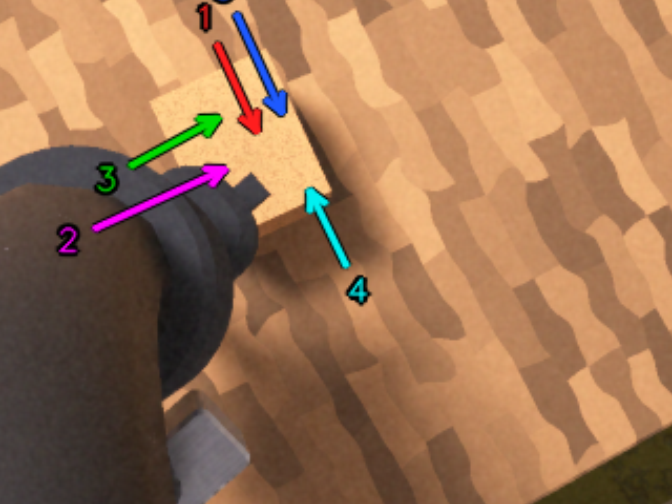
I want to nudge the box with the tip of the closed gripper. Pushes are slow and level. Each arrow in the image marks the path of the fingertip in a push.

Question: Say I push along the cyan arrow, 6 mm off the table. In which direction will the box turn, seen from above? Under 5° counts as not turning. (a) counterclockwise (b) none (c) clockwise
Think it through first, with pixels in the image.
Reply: The push goes from [346, 264] to [310, 191].
In the image, it goes mostly up.
The center of mass is at [245, 157]. Projected to the push's height, it's at [249, 165].
The push's line passes right of the center of mass.
Pushing up, right of the center of mass, turns it counterclockwise.
Answer: a
